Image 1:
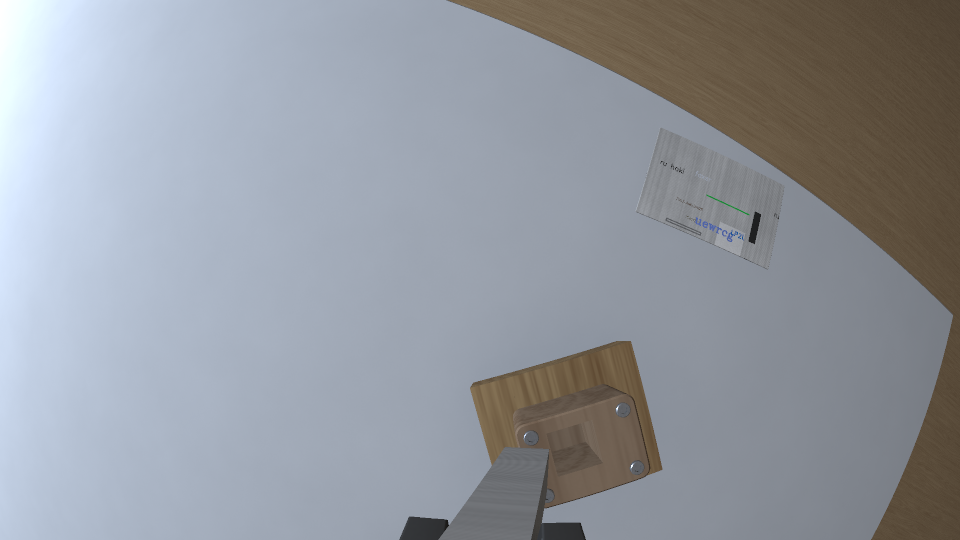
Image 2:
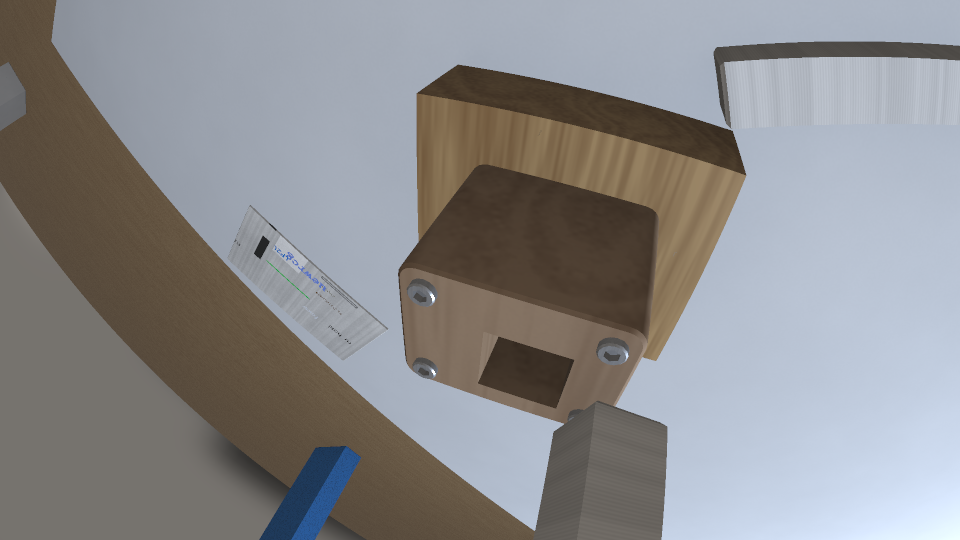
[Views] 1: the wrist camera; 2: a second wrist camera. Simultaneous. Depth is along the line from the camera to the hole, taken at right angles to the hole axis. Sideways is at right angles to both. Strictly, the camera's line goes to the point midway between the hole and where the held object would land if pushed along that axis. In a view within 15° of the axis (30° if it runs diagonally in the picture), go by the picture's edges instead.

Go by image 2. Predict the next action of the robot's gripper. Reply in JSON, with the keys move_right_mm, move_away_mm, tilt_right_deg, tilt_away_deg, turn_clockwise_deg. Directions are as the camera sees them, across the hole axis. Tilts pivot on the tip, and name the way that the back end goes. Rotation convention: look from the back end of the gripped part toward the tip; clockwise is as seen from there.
{"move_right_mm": -19.0, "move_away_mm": -0.6, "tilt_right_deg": -7, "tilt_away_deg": -5, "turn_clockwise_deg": -17}
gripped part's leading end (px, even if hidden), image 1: (526, 468)
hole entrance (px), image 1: (575, 448)
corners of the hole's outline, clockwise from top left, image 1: (546, 433), (592, 419), (603, 463), (557, 476)
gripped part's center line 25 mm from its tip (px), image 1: (519, 487)
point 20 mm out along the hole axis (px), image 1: (584, 462)
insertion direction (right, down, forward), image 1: [0.05, 0.14, 0.99]
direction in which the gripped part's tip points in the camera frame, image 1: [0.18, 0.18, 0.97]
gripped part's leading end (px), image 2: (609, 425)
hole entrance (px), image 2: (522, 373)
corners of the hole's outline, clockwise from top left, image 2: (483, 331), (574, 359), (556, 408), (477, 383)
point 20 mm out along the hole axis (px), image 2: (488, 459)
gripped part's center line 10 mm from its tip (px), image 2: (604, 474)
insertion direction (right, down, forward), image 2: [0.34, -0.62, 0.70]
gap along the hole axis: 6.0 mm
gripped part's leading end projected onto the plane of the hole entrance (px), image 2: (614, 399)
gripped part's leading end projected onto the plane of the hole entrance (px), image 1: (525, 464)
